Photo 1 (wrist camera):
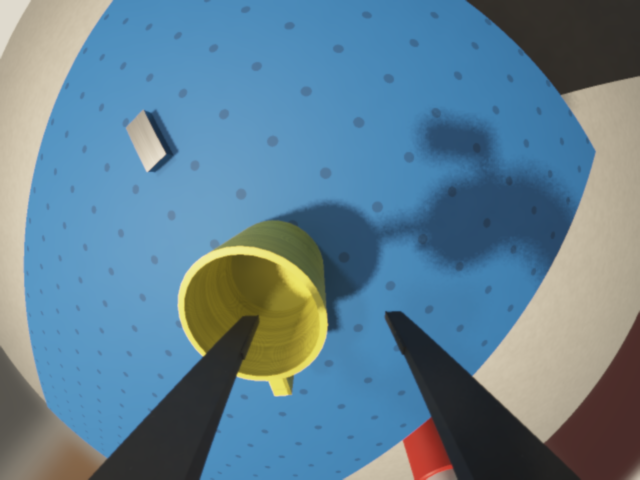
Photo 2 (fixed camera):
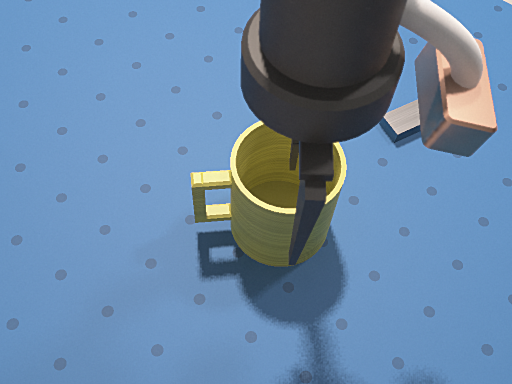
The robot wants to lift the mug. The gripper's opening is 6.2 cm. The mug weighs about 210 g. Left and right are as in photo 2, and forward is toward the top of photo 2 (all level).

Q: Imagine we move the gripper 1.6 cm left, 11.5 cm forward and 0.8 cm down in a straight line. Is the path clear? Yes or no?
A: No
